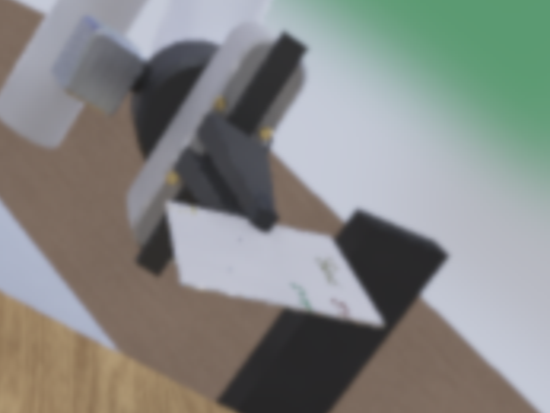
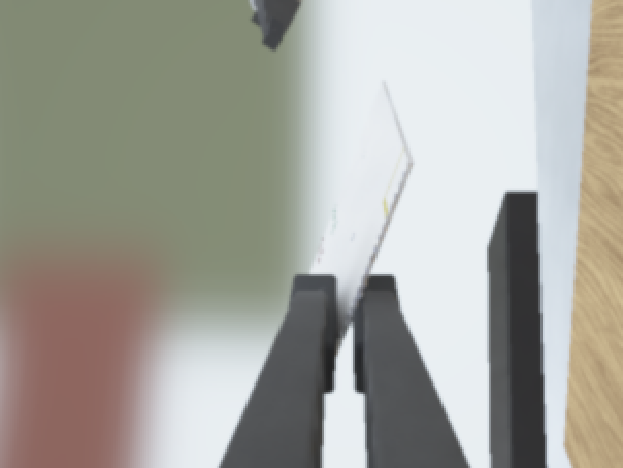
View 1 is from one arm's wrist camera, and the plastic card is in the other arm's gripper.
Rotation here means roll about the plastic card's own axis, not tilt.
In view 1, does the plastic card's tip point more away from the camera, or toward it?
toward
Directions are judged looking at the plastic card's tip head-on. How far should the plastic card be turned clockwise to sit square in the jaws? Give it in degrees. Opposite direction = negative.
20
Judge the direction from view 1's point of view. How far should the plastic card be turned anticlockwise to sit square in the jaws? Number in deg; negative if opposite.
-20
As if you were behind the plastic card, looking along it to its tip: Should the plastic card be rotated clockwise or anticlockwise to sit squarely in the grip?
anticlockwise
